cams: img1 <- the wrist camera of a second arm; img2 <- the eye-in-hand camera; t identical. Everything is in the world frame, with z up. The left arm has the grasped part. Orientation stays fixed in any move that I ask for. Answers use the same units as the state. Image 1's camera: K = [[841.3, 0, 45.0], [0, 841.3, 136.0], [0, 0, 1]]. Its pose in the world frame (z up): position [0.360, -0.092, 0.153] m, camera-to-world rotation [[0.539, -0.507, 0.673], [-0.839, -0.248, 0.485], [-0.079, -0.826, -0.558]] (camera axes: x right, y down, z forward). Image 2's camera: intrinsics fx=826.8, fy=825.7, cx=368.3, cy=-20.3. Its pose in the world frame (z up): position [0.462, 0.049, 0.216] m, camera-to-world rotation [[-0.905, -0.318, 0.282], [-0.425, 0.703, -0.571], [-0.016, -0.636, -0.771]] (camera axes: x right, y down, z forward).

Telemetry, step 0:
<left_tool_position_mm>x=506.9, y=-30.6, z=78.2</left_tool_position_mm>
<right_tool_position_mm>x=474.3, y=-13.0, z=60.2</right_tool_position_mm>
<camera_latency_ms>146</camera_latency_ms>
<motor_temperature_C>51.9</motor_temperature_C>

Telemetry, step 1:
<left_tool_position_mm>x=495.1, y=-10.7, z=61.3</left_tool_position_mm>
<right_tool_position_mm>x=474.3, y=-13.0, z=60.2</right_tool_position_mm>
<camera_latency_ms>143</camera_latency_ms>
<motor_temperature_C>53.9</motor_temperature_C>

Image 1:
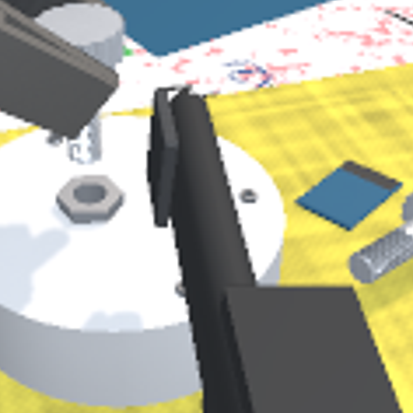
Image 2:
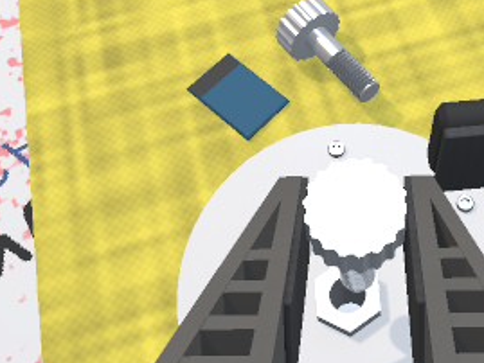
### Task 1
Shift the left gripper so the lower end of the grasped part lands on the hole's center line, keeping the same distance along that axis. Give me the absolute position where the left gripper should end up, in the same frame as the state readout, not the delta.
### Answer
x=497.5, y=-9.7, z=61.3
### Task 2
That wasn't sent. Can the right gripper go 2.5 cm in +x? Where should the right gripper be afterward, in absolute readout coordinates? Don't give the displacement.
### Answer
x=499.3, y=-13.0, z=60.2
